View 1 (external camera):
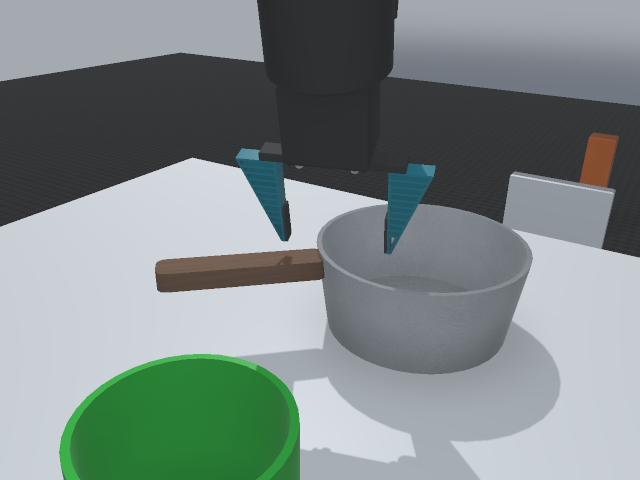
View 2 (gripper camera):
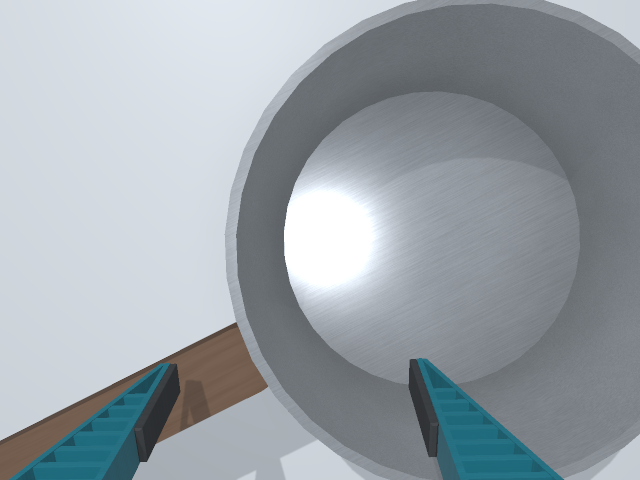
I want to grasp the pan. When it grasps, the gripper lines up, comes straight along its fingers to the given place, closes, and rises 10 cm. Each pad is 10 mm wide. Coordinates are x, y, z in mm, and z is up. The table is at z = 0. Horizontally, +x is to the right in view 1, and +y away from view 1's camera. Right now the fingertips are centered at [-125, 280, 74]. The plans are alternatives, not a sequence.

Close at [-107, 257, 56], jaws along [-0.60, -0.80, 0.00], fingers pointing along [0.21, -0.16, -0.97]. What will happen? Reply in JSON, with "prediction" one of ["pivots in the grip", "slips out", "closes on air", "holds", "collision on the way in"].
{"prediction": "pivots in the grip"}

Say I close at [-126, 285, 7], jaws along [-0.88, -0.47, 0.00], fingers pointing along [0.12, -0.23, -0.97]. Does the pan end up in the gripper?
No.

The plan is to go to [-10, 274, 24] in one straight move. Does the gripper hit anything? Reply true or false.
true

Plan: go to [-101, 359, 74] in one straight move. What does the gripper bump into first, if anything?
Nothing
